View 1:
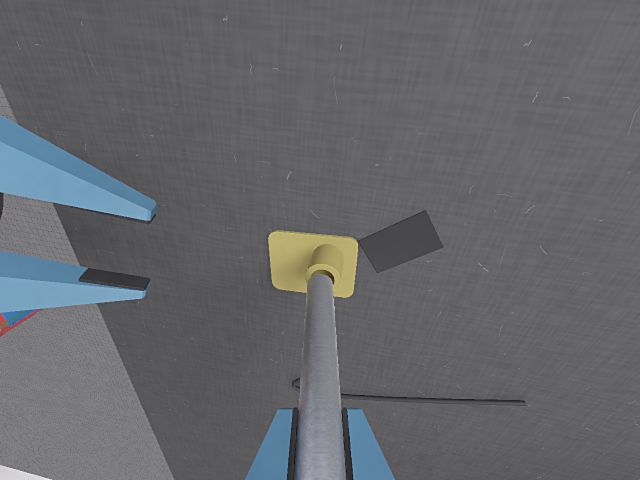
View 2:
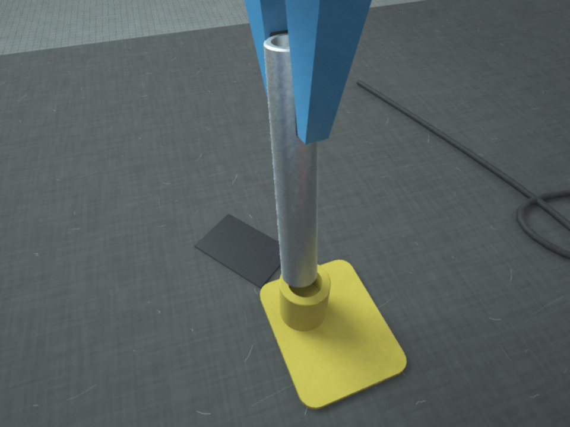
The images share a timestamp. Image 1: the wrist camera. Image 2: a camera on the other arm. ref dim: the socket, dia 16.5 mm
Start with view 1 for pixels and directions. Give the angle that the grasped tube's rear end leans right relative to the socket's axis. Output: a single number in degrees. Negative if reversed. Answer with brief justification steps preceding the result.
Tip at (319, 284)
50 mm back along its center line: (319, 353)
If it were straight, that would be at (302, 351)
The difference has a component of 17.3 px right
At about 2.18 px/mm, that's 17.3 / 2.18 = 7.9 mm
Its rear end leans asin(7.9 / 50) = 9° that way, so its tip points left
Answer: 9

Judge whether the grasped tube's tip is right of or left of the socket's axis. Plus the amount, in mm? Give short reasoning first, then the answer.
Tip at (319, 284), socket at (322, 279)
Gap along the axis ≈ 9.7 mm
Pushed straight in, it lands at (322, 275)
Its miss has a component of 1.3 px left
Scale that way ≈ 1.5 px/mm
Offset = 1.3 / 1.5 = 0.9 mm
Answer: Left, 0.9 mm

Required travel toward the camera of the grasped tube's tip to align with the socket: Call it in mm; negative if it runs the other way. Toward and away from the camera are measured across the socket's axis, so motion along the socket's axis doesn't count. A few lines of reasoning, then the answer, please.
View 1: tip at (319, 284), socket at (322, 279)
View 2: tip at (299, 273), socket at (305, 281)
Let g be the gap along the axis, d the offset away from view 1's camera, and s the offset to the right in view 1
s ≈ -0.8 mm
In view 1 it looks 3.4 mm out along the axis: 0.61 g + 0.79 d = 3.4
In view 2 it looks -2.9 mm across the axis (right is positive): 0.95 d - 0.3 s = -2.9
Solving: g = 9.9 mm, d = -3.3 mm
Answer: -3.3
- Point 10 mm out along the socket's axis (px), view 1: (320, 288)
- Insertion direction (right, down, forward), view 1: [0.16, -0.47, 0.87]
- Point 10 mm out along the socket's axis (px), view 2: (306, 270)
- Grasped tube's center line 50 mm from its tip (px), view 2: (296, 183)
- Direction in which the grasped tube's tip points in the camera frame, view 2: [0.05, 0.77, 0.64]
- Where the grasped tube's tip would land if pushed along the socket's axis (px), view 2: (298, 284)

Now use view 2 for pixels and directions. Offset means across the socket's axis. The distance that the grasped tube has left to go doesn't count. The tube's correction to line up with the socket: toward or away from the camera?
Away

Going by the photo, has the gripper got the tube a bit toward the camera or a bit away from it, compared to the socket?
A bit toward the camera, 1.7 mm.
